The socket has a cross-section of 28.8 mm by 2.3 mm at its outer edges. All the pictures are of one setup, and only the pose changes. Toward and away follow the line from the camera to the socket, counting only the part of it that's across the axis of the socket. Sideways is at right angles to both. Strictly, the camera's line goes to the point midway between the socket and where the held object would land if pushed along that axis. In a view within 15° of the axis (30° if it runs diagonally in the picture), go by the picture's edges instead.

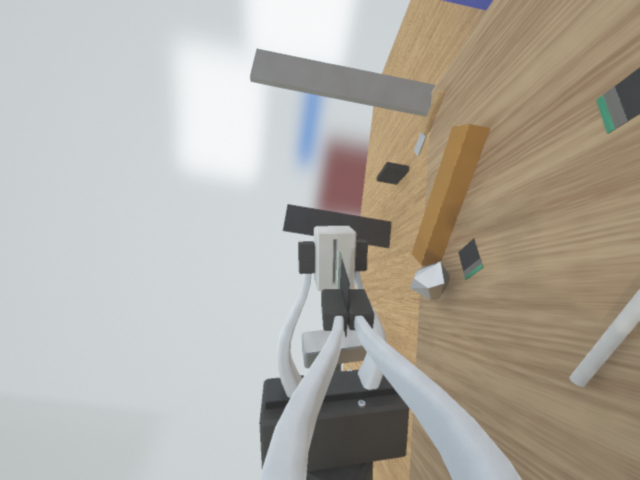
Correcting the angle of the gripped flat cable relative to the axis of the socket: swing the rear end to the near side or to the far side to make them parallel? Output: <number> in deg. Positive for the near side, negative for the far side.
1

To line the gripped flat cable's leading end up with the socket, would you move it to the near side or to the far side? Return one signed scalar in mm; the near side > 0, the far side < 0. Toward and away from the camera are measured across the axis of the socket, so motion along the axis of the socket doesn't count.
1.8

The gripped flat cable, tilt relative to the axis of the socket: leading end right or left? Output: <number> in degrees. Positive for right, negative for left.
7

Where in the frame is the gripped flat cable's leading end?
x=338, y=274

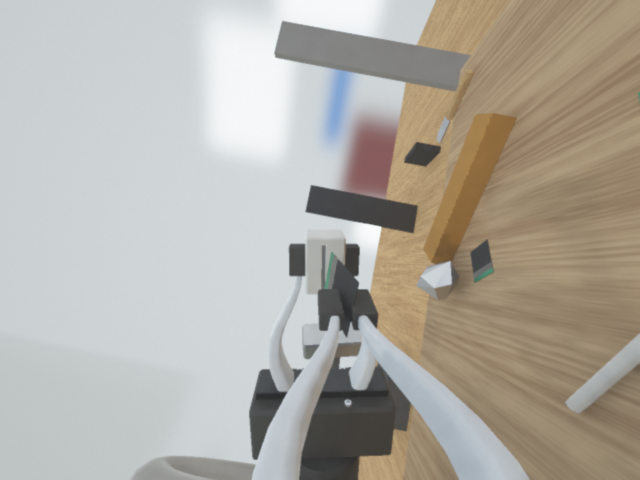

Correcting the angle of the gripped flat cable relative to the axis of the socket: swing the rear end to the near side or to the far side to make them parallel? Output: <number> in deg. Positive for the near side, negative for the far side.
2

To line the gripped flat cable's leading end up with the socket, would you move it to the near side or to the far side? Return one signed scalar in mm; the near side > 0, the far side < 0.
-1.1

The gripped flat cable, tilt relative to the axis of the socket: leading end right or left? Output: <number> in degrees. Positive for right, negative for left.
-14

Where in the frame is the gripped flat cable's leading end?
x=327, y=275

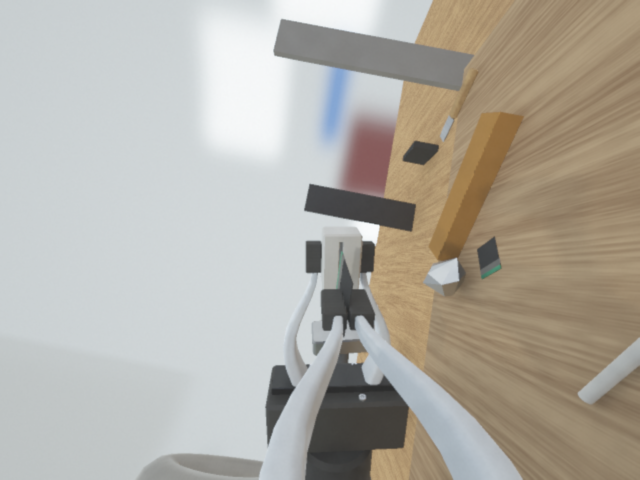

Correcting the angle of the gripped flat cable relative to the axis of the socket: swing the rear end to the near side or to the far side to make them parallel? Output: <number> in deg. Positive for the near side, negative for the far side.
0

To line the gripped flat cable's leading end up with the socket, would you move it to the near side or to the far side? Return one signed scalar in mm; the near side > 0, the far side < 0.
-1.0

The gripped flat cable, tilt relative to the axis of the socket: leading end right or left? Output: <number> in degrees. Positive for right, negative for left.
0

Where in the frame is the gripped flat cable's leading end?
x=338, y=274

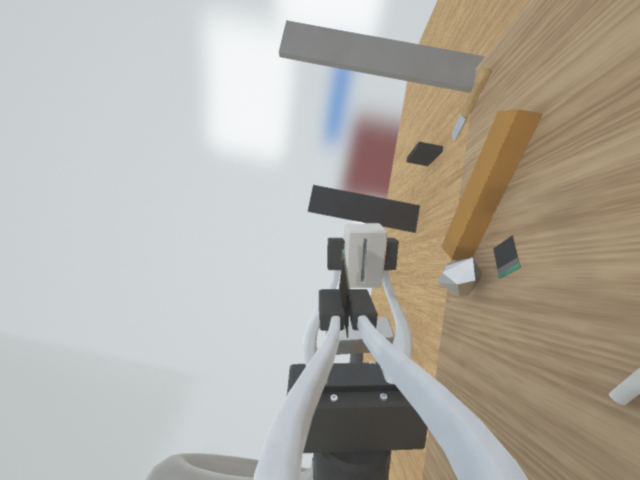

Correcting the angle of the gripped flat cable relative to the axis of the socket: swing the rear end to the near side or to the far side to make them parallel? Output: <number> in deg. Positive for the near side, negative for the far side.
3

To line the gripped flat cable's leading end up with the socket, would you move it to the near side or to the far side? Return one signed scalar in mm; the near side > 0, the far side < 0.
-4.7

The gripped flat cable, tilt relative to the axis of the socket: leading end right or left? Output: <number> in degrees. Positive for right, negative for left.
12

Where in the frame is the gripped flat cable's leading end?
x=346, y=271

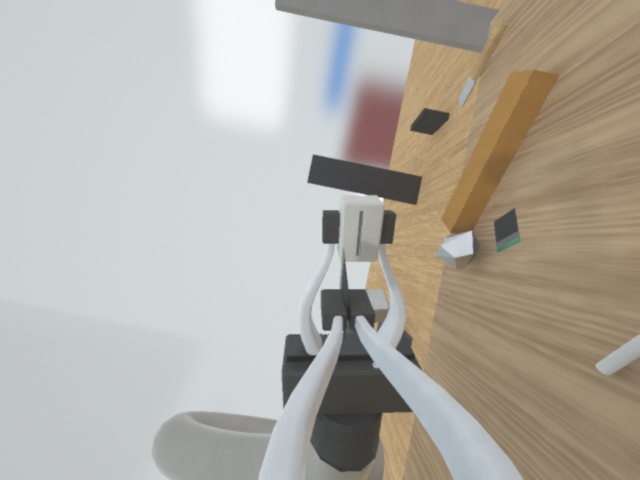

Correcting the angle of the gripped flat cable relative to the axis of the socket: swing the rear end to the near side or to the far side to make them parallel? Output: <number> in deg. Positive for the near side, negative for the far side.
5

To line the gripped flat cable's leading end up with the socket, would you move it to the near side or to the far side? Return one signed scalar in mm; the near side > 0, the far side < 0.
8.7

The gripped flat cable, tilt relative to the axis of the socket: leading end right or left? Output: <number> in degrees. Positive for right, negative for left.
5

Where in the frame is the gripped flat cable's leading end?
x=341, y=268

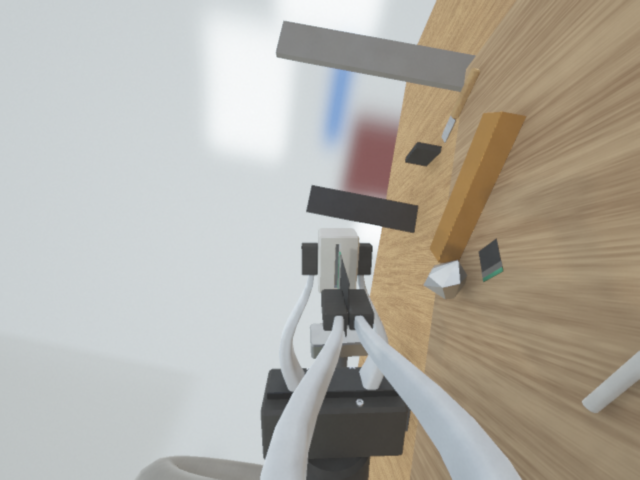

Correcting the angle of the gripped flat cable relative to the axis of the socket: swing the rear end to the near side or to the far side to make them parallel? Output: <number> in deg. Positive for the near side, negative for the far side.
0

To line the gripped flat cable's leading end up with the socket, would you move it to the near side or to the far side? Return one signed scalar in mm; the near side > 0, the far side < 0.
0.0

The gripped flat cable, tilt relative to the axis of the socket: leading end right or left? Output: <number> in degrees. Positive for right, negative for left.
0

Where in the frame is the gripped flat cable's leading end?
x=338, y=274

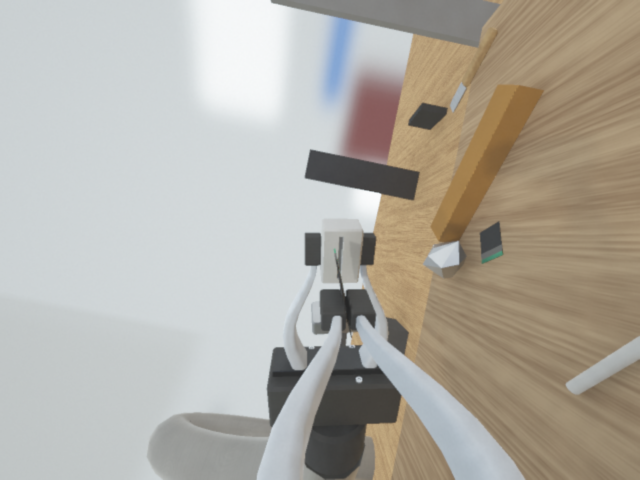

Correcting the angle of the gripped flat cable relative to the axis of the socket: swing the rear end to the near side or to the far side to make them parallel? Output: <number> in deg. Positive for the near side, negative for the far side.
3

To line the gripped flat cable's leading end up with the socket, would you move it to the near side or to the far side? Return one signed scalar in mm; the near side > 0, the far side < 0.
-1.5

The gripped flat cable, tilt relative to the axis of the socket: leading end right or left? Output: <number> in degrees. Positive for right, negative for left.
1

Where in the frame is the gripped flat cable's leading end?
x=338, y=269
